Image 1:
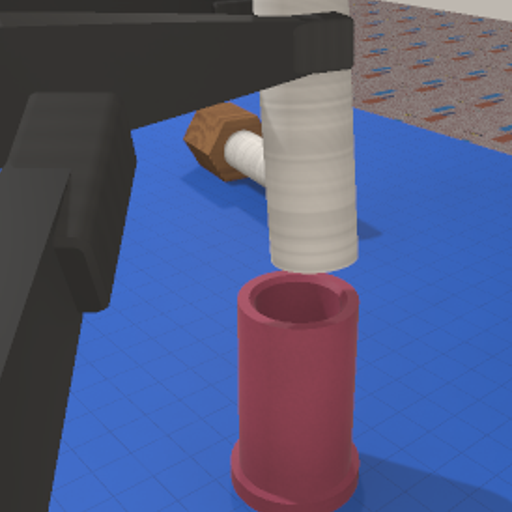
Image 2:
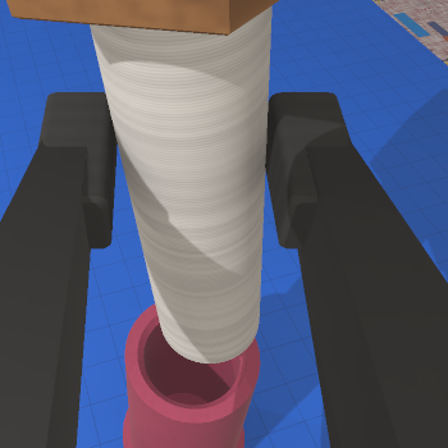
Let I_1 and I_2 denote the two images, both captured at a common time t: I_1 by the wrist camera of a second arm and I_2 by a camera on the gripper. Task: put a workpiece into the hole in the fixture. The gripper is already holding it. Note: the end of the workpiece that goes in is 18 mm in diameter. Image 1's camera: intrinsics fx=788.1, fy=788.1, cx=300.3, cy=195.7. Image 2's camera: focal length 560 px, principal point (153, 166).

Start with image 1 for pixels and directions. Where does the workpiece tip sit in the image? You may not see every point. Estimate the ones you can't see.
(314, 257)

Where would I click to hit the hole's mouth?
(298, 297)

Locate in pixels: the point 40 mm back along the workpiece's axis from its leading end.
(304, 62)

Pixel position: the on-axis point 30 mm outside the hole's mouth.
(301, 165)

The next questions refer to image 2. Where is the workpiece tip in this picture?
(209, 315)

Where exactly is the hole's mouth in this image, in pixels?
(192, 353)

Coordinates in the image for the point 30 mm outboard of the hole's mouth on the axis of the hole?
(202, 263)

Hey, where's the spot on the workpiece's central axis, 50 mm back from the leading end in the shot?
(189, 110)

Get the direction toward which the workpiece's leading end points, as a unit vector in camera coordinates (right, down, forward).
[0.12, 0.67, 0.73]

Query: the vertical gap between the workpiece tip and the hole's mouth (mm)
10 mm

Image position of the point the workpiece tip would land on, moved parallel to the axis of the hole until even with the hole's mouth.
(205, 342)

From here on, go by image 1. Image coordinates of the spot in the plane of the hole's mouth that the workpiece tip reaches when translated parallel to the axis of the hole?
(313, 301)

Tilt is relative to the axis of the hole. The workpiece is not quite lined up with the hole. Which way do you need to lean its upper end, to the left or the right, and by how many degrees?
To the right, 4°

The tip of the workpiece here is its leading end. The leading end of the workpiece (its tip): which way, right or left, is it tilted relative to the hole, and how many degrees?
Right, 4°

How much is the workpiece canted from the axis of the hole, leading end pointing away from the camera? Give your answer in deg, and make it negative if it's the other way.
-6

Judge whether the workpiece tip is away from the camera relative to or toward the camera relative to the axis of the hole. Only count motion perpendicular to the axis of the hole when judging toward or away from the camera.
toward

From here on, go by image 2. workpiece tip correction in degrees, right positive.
-7

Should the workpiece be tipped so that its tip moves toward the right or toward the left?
Its tip should move toward the left.
